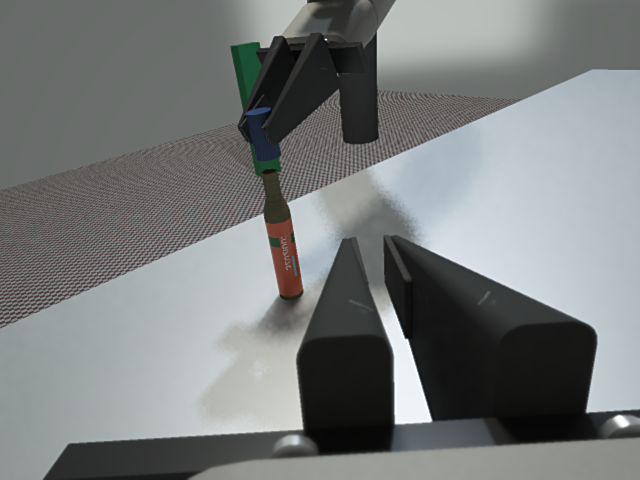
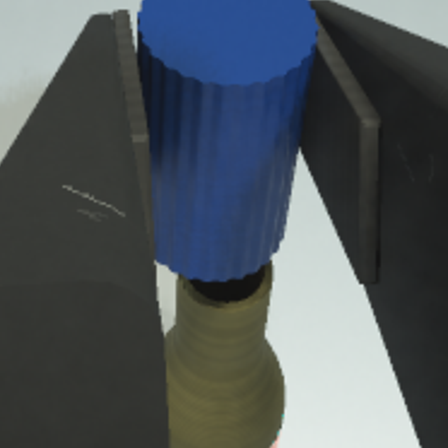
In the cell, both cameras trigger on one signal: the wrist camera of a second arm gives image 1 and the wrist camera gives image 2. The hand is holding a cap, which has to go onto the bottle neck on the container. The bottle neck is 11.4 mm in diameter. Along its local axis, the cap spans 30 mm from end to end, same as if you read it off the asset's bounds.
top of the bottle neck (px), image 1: (269, 171)
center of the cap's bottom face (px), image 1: (269, 156)
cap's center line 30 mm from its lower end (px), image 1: (258, 111)
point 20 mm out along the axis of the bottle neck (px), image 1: (264, 142)
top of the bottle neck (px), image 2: (225, 267)
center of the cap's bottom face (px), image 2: (209, 217)
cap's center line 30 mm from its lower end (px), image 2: (226, 24)
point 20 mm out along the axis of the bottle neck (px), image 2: (234, 167)
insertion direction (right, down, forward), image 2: [0.05, 0.69, 0.72]
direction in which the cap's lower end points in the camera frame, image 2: [0.03, 0.73, 0.68]
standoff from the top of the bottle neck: 10.6 mm
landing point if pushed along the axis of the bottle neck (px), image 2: (205, 268)
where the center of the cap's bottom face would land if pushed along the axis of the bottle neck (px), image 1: (271, 171)
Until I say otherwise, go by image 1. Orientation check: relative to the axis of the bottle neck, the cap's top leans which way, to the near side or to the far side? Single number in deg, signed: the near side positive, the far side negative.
1
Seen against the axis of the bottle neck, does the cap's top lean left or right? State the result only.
left
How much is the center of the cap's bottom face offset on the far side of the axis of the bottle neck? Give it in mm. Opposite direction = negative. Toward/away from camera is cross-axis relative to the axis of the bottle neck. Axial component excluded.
-1.6
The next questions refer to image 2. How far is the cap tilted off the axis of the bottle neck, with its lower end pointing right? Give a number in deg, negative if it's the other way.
-1
